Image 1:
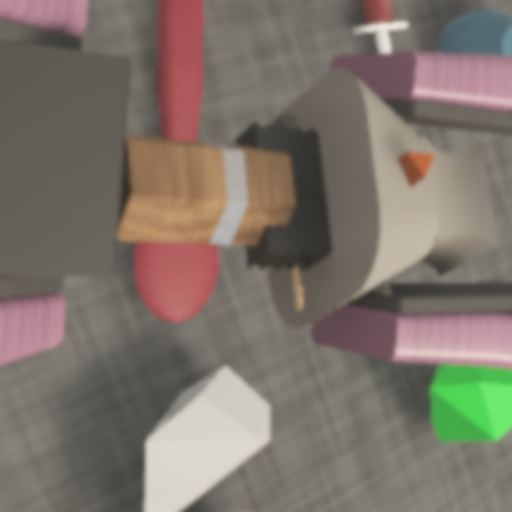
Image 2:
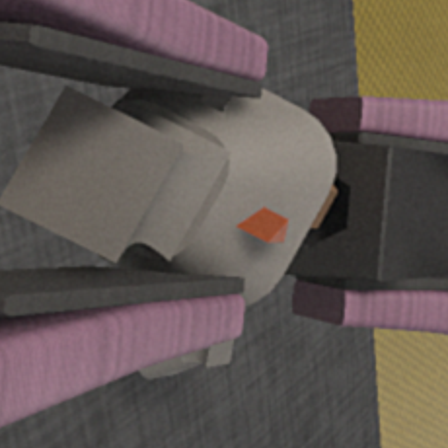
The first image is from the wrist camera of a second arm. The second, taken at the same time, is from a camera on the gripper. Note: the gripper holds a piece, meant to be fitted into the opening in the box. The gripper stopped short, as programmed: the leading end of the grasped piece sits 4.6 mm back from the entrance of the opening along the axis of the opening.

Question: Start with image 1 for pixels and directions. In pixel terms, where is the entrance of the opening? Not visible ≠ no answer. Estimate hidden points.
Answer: (76, 168)

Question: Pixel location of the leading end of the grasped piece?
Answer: (112, 186)

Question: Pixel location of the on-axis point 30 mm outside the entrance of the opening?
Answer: (294, 181)

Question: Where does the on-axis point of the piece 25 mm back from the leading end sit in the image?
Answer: (294, 198)

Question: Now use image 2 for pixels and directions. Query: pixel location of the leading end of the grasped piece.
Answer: (297, 193)

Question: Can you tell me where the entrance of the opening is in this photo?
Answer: (311, 205)

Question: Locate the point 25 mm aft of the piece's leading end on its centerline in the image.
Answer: (218, 186)

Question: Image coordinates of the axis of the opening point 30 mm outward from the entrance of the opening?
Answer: (207, 199)

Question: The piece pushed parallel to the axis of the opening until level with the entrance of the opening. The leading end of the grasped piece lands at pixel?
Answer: (311, 194)

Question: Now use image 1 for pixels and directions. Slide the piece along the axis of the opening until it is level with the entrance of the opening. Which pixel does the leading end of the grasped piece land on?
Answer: (74, 184)

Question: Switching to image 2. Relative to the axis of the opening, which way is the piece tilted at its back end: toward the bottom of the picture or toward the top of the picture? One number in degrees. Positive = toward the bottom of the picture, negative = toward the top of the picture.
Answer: -1

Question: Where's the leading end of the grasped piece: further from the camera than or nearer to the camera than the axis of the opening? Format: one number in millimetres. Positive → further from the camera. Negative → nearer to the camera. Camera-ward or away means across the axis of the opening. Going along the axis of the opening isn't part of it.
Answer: 0.1

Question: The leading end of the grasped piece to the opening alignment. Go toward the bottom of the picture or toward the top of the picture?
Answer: Down

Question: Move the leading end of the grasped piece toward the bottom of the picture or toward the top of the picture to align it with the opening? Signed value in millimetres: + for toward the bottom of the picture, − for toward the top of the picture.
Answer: 2.1

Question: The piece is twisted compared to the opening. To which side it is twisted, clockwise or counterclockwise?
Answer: Clockwise

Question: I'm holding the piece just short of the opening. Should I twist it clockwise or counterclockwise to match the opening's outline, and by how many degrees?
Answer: Counterclockwise, 23 degrees.

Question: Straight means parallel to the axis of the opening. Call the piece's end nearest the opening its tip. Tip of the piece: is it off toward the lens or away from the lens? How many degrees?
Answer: Away from the lens, 4°

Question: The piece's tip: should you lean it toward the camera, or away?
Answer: toward
